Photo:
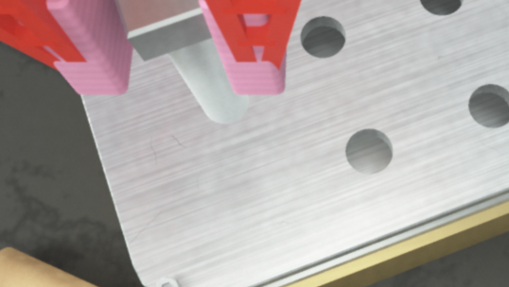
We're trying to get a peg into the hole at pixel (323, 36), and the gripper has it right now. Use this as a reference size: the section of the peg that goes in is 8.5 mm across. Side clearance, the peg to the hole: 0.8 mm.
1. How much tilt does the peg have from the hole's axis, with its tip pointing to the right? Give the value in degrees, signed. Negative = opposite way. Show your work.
Tip at (226, 102)
30 mm back along its center line: (186, 28)
If it were straight, that would be at (185, 28)
The difference has a component of 0.0 px to the right
At about 7.0 px/mm, that's 0.0 / 7.0 = 0.0 mm
Its top leans asin(0.0 / 30) = 0° that way
Answer: 0
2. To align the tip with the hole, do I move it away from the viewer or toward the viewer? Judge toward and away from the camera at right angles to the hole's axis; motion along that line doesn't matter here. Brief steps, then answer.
Tip at (226, 102), hole at (323, 36)
Gap along the axis ≈ 21.2 mm
Pushed straight in, it lands at (245, 137)
Its miss has a component of 75.0 px toward the viewer
Scale that way ≈ 4.29 px/mm
Offset = 75.0 / 4.29 = 17.5 mm
Answer: away
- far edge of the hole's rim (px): (316, 17)
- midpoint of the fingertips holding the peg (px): (186, 32)
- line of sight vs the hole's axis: 26°
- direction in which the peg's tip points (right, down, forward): [0.00, 0.25, 0.97]
